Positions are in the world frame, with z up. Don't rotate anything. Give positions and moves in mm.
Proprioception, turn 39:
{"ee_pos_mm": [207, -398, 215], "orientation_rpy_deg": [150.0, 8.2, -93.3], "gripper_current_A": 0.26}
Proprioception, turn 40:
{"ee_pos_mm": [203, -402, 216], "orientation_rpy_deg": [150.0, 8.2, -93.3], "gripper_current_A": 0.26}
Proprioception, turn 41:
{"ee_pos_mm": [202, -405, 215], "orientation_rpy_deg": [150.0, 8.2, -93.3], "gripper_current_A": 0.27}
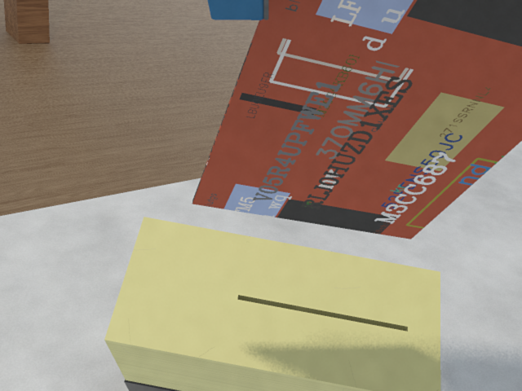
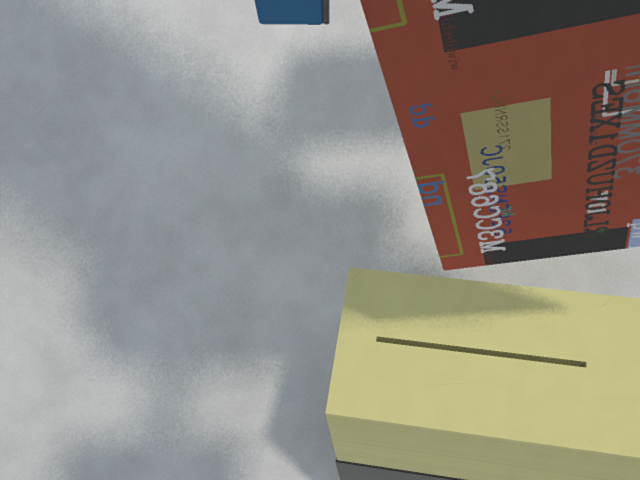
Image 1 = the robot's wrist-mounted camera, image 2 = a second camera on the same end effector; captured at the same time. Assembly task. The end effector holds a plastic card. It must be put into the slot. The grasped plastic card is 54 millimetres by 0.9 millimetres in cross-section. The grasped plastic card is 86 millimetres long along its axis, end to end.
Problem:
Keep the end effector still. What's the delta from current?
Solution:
[0, 0, 0]
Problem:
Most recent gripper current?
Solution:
0.27 A
